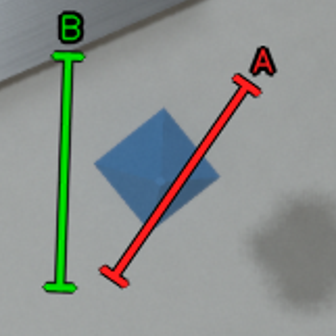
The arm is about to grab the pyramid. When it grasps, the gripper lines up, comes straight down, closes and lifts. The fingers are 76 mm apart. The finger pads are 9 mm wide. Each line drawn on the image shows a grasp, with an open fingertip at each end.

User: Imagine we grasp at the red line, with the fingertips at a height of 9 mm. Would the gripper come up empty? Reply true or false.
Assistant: true
